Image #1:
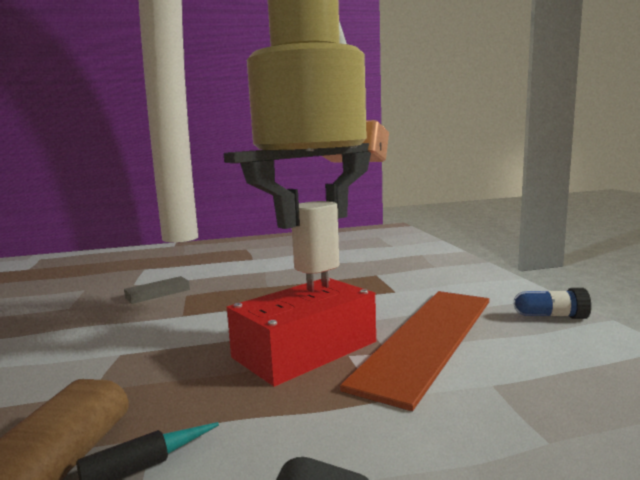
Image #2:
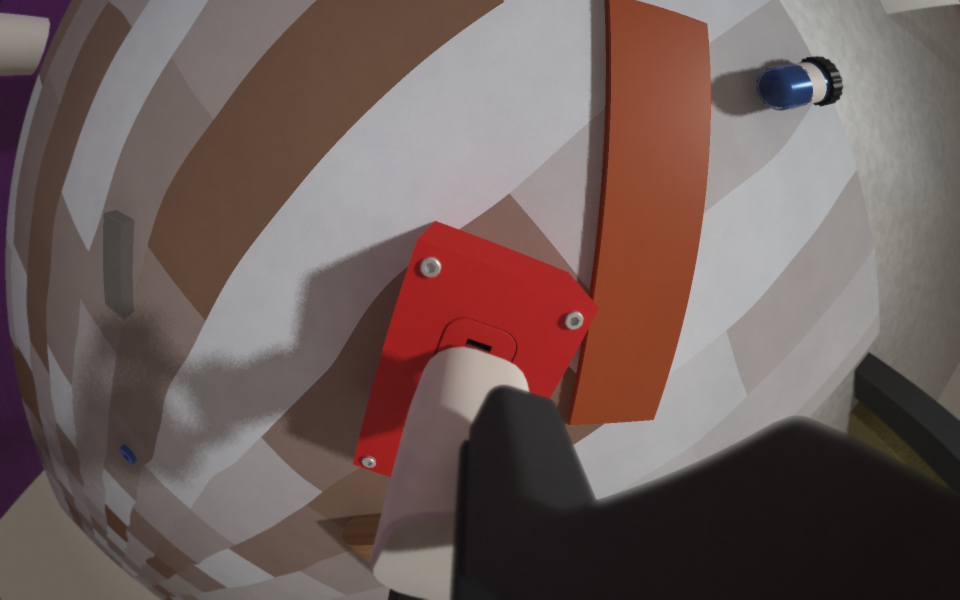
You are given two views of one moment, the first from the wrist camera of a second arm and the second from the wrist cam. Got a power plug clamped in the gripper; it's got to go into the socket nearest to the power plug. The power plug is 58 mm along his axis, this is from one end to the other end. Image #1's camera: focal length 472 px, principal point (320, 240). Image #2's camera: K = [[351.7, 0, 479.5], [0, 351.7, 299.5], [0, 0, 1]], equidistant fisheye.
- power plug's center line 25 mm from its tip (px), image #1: (316, 253)
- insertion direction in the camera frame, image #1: [0.05, 0.97, 0.23]
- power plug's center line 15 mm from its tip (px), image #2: (466, 401)
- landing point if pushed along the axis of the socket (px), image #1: (318, 293)
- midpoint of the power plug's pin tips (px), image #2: (468, 368)
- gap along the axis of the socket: 3.0 mm
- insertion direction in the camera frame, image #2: [0.00, -0.34, 0.94]
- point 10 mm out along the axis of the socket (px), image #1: (317, 279)

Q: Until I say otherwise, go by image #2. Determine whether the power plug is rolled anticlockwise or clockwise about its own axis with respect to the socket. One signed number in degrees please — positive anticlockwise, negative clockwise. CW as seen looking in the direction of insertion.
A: -1.0
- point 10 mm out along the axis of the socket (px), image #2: (469, 384)
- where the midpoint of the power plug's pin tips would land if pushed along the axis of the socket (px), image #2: (468, 363)
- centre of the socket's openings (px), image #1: (318, 293)
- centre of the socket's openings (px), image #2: (470, 364)
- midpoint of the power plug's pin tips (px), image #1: (317, 289)
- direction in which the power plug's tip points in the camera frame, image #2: [0.00, -0.34, 0.94]
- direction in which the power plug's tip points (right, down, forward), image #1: [0.05, 0.97, 0.23]

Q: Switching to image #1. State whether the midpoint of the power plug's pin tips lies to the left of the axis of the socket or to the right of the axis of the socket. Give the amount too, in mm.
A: left, 0.2 mm
